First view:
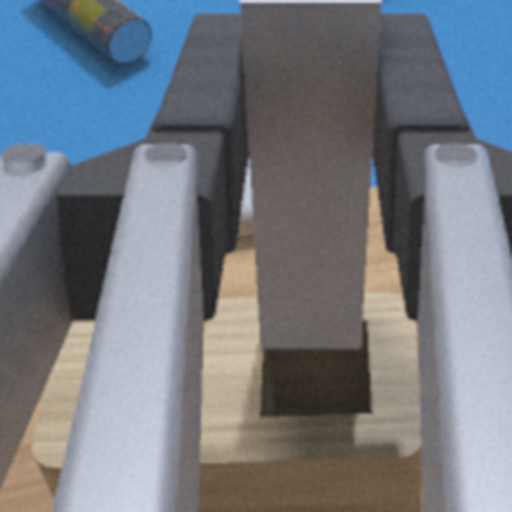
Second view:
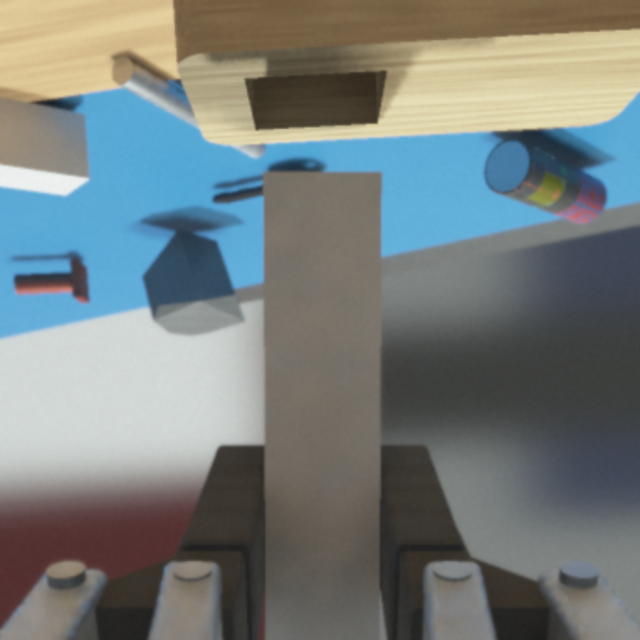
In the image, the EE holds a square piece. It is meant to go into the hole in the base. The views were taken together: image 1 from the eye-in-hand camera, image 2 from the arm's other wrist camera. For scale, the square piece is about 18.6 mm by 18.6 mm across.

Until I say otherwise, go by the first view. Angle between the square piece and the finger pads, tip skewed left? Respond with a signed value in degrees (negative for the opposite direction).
0
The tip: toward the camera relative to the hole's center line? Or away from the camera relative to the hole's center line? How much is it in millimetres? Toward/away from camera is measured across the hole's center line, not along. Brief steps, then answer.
The first view: tip at [310, 306], hole at [315, 366]
The second view: tip at [322, 188], hole at [316, 102]
Let g be the gap along the axis, d the offset away from the first view's camera, and s the offset to the right in the first view
s ≈ 0.0 mm
In the first view it looks 11.1 mm out along the axis: 0.55 g + 0.83 d = 11.1
In the second view it looks 13.1 mm out along the axis: 0.93 g + 0.36 d + 0.02 s = 13.1
Solving: g = 12.0 mm, d = 5.4 mm
=> away, 5.4 mm
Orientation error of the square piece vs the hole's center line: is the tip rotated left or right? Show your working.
Tip at [310, 306]
50 mm back along its center line: [310, 111]
If it were straight, that would be at [294, 112]
The difference has a component of 16.7 px right
At about 6.32 px/mm, that's 16.7 / 6.32 = 2.6 mm
Its rear end leans asin(2.6 / 50) = 3° that way, so its tip points left
=> left
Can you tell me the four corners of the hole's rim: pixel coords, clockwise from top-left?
[263, 322], [367, 319], [372, 414], [259, 417]
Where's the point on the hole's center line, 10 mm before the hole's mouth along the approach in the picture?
[313, 336]
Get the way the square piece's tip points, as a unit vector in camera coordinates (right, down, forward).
[0.00, 0.77, 0.63]
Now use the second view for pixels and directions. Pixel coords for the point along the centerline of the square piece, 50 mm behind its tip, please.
[322, 485]
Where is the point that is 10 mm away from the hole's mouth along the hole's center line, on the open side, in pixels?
[319, 166]
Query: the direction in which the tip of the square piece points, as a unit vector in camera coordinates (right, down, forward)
[0.00, -1.00, -0.08]
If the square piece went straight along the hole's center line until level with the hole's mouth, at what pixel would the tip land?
[318, 115]
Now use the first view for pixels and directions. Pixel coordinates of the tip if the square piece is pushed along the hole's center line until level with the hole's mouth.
[313, 343]
